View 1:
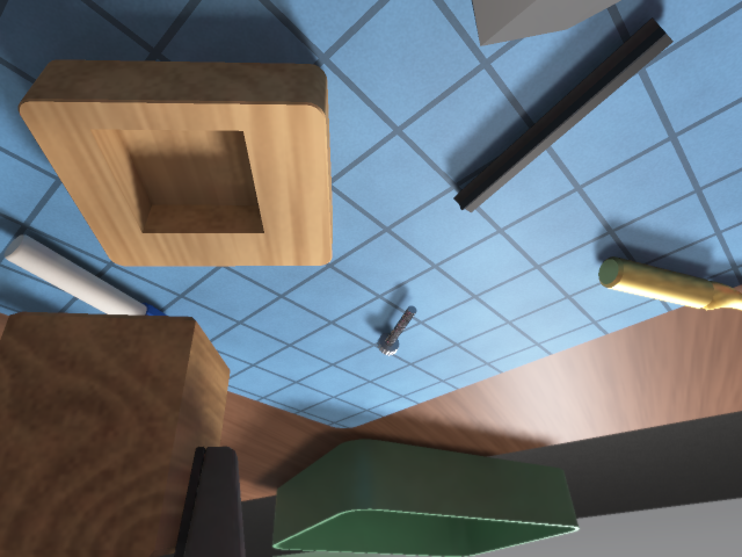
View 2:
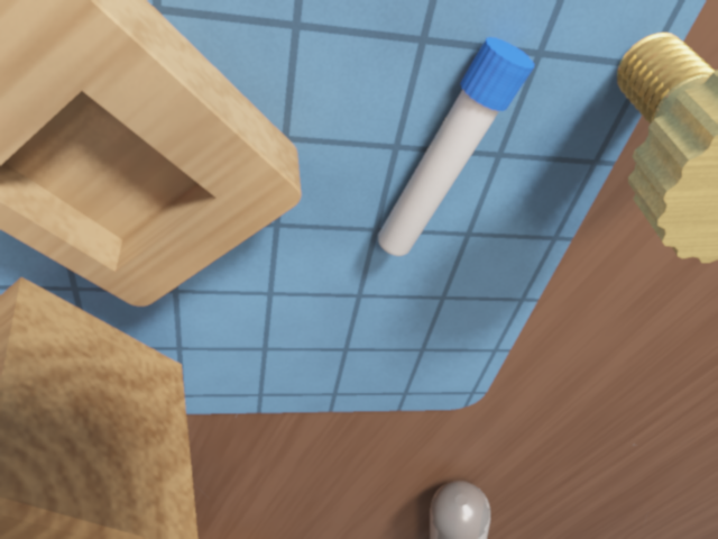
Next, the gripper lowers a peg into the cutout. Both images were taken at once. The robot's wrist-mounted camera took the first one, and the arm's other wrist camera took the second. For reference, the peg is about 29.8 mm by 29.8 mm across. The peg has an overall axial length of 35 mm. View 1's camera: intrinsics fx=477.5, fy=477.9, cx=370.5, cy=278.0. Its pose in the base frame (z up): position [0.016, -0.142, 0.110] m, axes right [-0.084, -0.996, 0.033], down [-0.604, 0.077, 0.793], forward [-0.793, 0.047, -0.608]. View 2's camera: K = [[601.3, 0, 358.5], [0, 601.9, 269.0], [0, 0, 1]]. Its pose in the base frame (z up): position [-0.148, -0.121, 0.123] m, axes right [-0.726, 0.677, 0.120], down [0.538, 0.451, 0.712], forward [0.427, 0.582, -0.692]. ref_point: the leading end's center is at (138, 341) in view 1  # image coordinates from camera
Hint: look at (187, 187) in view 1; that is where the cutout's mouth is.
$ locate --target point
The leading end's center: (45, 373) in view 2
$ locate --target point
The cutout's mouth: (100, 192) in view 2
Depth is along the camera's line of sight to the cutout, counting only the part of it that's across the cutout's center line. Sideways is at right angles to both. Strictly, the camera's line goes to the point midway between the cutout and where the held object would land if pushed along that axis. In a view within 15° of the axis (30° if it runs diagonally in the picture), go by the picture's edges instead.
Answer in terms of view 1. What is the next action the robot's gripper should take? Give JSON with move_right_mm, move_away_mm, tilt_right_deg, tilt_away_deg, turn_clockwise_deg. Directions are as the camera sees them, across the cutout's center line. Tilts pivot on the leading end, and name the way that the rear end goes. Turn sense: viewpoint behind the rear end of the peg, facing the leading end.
{"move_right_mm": 0.6, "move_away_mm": 1.2, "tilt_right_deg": -3, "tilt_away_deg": -10, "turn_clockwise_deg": -2}
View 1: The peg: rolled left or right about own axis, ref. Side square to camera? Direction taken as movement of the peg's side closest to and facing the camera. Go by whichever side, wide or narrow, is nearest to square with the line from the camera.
Left
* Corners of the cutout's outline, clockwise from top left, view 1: (89, 129), (243, 130), (264, 233), (142, 233)
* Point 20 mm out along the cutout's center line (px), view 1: (169, 246)
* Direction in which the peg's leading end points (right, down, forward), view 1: [0.00, -0.89, 0.45]
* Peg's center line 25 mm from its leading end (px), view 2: (27, 516)
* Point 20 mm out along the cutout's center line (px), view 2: (82, 258)
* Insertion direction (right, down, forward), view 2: [-0.12, -0.71, 0.69]
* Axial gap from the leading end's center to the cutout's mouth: 45.6 mm
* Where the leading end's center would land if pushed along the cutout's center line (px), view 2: (96, 196)
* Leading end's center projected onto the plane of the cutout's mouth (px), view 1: (185, 183)
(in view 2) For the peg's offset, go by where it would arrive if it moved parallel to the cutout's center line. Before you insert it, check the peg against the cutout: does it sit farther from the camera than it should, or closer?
Farther
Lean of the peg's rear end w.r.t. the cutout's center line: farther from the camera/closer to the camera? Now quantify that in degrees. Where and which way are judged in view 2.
Closer, 9 deg
